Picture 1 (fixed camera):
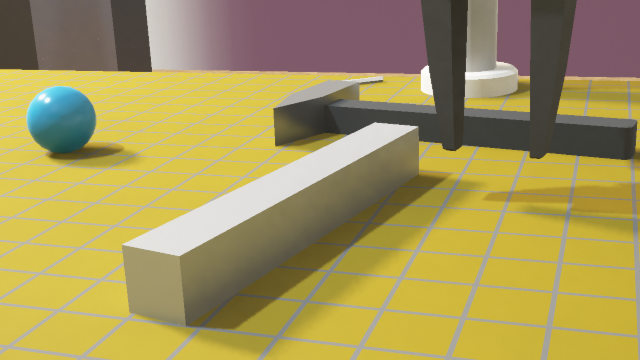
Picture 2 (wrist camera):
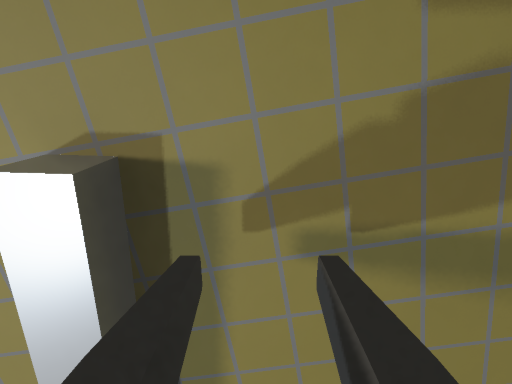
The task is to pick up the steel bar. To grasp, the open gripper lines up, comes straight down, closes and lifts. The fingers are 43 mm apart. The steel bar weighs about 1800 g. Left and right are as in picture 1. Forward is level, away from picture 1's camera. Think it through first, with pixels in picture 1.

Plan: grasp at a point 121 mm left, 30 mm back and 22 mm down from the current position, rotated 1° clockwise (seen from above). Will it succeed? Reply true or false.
Open fingertips: (247, 210) and (315, 220)
Their height above the table: 7 mm
Way in: a finger hits the steel bar at (326, 175).
Answer: false
